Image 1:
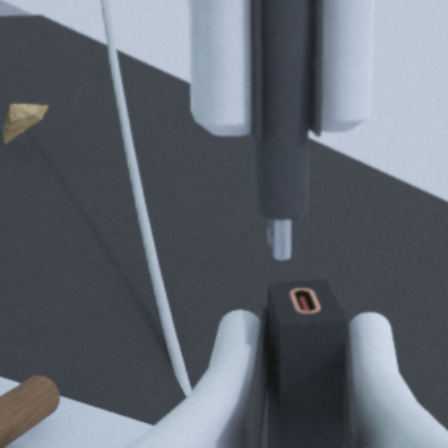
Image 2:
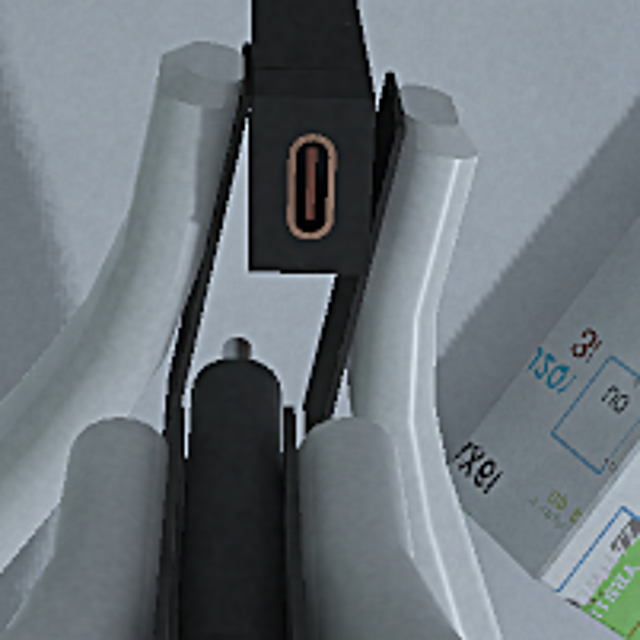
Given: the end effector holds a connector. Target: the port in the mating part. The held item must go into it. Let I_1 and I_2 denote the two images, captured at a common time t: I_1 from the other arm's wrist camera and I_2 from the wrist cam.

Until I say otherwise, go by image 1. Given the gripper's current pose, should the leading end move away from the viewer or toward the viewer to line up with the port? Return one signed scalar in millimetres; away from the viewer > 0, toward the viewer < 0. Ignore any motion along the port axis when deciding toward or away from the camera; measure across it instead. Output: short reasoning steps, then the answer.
Image 1: leading end at (278, 249), port at (304, 300)
Image 2: leading end at (237, 380), port at (311, 187)
Let g be the gap along the axis, d the offset away from image 1's camera, and s the offset to the right in image 1
s ≈ -4.1 mm
In image 1 it looks 7.4 mm out along the axis: 0.91 g + 0.42 d + 0.01 s = 7.4
In image 2 it looks 15.5 mm out along the axis: 0.36 g - 0.9 d + 0.25 s = 15.5
Solving: g = 14.1 mm, d = -12.7 mm
=> 12.7

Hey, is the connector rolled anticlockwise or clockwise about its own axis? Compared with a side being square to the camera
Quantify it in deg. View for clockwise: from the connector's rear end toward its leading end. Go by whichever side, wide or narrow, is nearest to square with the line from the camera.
10 degrees anticlockwise

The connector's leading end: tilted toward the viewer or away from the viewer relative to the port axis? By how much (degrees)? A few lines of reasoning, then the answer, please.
Leading end at (278, 249)
30 mm back along its center line: (280, 47)
If it were straight, that would be at (279, 46)
The difference has a component of 1.3 px toward the viewer
At about 0.9 px/mm, that's 1.3 / 0.9 = 1.4 mm
Its rear end leans asin(1.4 / 30) = 3° that way, so its leading end points away from the viewer
=> 3 degrees away
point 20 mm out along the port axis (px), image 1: (306, 186)
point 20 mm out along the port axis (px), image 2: (318, 278)
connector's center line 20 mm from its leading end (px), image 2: (234, 514)
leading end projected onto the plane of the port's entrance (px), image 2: (238, 309)
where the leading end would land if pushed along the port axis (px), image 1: (278, 335)

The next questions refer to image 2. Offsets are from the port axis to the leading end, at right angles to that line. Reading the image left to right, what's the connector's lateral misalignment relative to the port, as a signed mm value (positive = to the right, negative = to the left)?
-6.7 mm

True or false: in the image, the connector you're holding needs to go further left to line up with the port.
False
